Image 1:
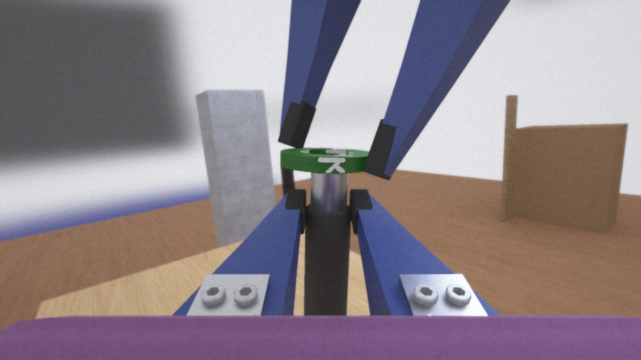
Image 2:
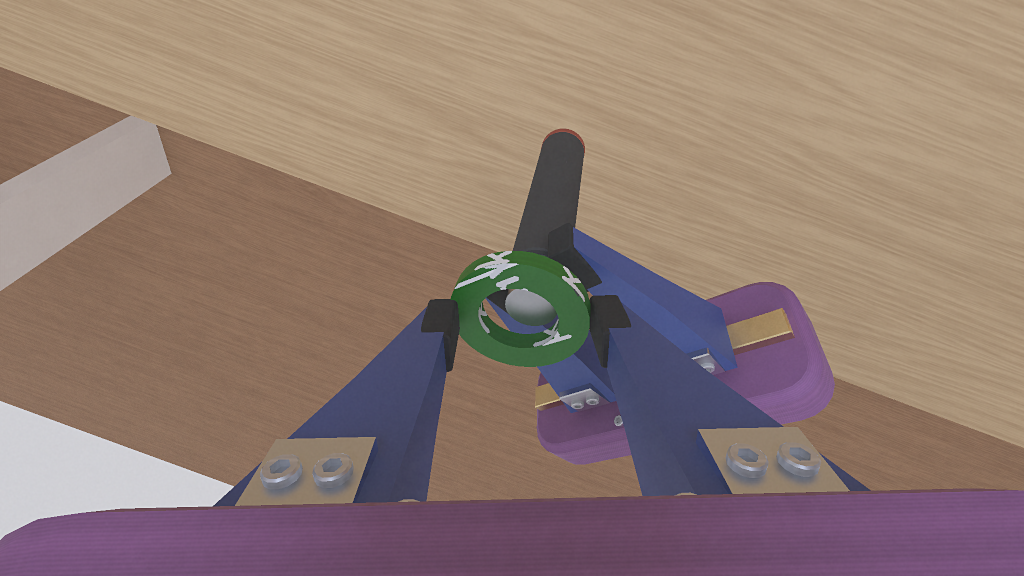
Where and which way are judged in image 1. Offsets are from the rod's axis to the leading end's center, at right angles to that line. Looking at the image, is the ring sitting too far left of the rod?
Yes
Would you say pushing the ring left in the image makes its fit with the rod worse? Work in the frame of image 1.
Yes
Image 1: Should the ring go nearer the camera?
Yes
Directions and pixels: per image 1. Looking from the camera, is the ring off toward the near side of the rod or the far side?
Far side
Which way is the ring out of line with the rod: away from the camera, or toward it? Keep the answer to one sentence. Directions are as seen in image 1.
It is out of line away from the camera.
